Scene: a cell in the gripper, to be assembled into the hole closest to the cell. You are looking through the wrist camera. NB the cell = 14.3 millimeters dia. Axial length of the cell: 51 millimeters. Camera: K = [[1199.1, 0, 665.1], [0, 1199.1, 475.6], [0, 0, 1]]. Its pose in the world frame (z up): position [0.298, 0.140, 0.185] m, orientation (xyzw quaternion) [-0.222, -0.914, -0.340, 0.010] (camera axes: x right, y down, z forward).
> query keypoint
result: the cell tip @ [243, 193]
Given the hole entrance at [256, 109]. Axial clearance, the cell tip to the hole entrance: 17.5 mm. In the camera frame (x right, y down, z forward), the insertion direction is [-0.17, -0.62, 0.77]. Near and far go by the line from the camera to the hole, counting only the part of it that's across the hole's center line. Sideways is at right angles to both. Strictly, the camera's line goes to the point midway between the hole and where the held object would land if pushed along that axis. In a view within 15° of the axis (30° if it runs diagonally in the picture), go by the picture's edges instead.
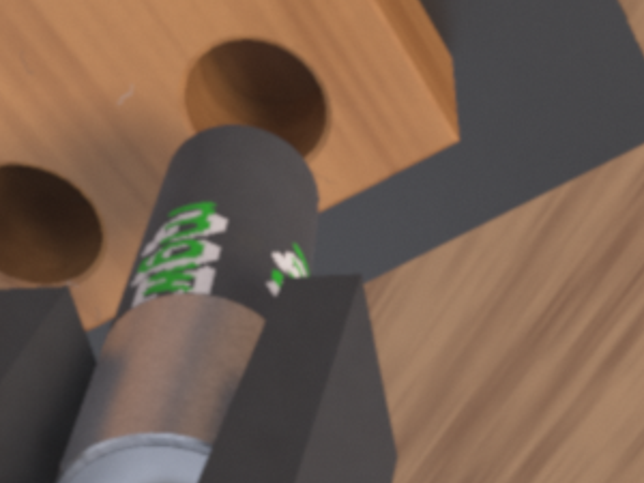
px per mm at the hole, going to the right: 10.0
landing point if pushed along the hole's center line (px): [260, 123]
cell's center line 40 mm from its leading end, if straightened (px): [187, 434]
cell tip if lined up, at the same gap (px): [239, 178]
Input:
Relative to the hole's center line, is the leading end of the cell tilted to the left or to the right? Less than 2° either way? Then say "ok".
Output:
ok
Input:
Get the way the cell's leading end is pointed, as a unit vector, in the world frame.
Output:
[0.00, 0.00, -1.00]
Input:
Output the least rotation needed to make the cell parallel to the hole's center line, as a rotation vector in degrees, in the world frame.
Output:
[0, 0, 0]
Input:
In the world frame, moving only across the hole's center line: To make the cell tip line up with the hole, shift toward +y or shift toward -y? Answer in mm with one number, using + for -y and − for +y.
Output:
1.5
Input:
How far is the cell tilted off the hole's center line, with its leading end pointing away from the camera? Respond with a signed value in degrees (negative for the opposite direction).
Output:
0
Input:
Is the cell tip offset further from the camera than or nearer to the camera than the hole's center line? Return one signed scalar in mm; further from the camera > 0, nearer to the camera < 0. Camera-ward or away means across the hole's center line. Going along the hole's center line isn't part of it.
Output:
1.4
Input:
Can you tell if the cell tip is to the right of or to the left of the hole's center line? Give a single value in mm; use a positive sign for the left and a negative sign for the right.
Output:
-0.7
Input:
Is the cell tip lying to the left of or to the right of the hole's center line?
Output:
right
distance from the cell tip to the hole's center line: 1.6 mm
